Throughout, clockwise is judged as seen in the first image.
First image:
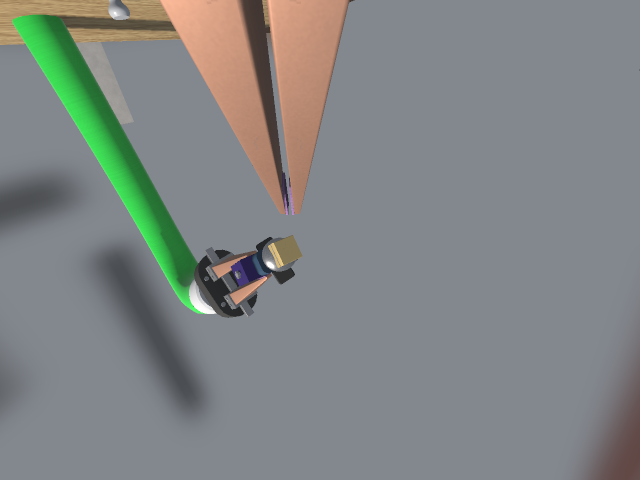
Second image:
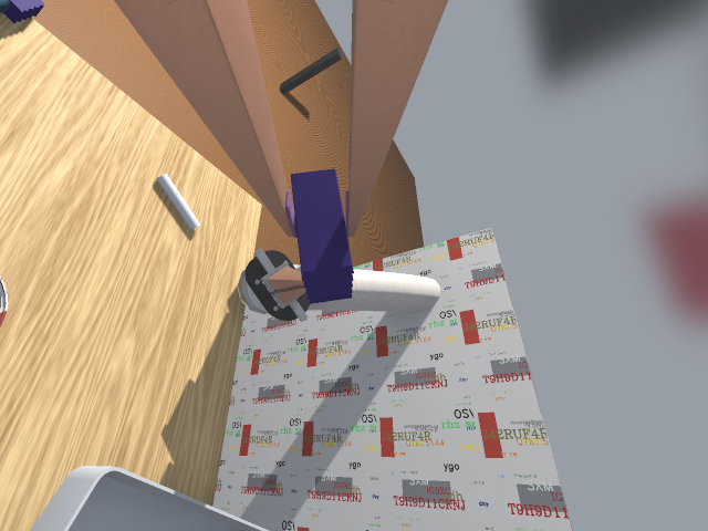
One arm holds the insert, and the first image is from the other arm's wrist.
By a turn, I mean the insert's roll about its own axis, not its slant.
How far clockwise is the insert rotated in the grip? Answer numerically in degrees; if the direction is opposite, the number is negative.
9
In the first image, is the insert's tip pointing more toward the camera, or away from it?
Toward
